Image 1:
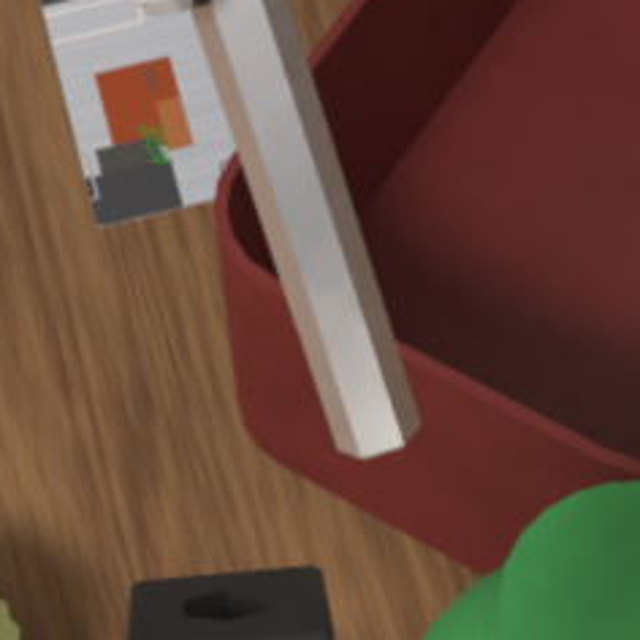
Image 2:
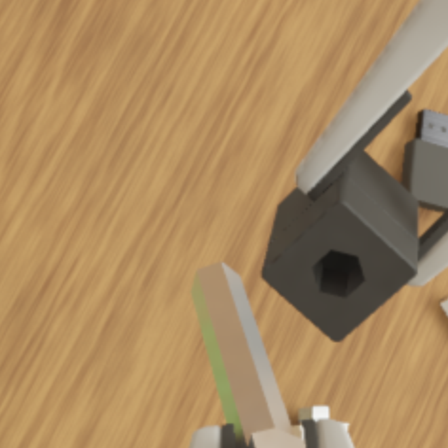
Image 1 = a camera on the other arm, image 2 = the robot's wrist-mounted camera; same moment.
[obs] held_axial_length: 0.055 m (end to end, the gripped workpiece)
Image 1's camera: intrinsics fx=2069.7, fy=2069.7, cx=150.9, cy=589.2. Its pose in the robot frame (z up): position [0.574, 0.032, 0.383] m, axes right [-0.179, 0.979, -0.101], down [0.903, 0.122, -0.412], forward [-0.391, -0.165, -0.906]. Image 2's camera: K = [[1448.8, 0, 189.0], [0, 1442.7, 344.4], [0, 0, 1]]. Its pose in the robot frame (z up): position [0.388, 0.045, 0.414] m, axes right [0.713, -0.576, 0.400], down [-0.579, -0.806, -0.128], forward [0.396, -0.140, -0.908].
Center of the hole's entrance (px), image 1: [227, 604]
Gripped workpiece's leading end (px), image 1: [380, 441]
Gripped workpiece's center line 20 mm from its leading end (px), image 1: [315, 241]
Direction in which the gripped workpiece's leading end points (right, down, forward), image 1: [0.33, 0.84, 0.42]
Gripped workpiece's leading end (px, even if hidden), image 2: [214, 282]
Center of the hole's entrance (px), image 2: [338, 274]
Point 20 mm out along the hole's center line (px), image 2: [331, 329]
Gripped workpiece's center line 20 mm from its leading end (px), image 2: [234, 347]
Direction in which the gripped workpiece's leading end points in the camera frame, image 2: [-0.13, -0.50, 0.86]
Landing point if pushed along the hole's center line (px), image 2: [223, 254]
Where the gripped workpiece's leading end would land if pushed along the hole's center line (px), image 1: [388, 553]

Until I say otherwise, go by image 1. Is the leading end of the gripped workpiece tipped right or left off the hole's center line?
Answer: Right

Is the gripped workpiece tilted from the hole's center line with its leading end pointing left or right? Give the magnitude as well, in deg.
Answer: 13.3° right

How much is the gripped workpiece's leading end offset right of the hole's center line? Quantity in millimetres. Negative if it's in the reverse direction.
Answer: +14.9

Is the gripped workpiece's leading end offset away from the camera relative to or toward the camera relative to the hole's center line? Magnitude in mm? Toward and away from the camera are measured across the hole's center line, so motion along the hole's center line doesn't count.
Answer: 11.1 mm away

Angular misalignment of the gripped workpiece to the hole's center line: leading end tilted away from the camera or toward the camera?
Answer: Away

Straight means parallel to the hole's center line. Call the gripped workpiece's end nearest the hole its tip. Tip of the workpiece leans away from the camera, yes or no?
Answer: Yes

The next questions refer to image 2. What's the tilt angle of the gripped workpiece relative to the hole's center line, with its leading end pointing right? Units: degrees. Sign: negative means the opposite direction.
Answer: -15.9

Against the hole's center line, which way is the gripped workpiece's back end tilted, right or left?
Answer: Right
